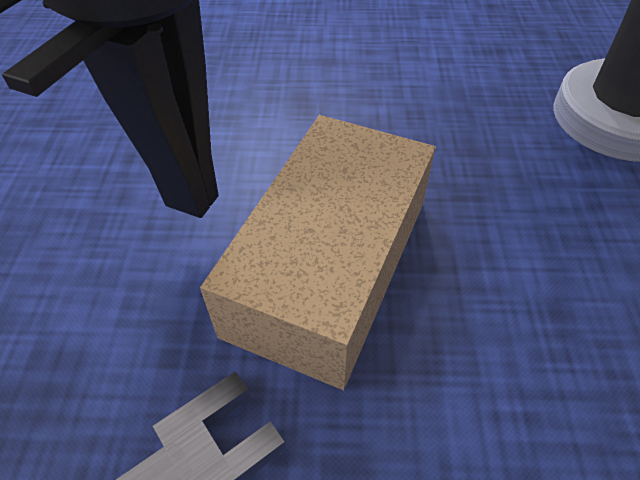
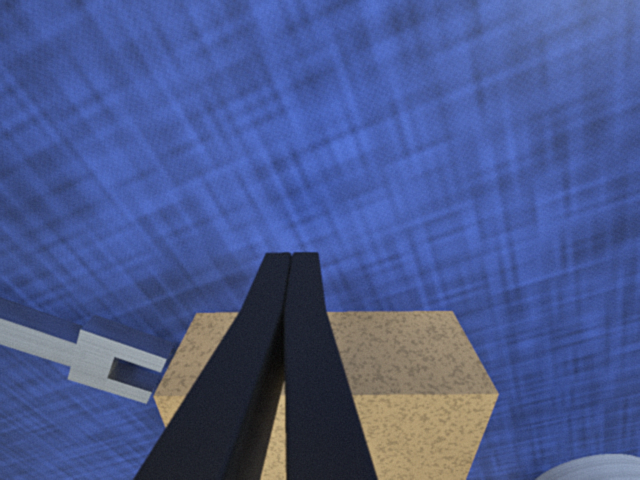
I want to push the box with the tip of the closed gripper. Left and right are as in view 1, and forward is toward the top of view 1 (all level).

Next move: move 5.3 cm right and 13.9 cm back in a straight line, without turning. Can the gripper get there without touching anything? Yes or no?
No
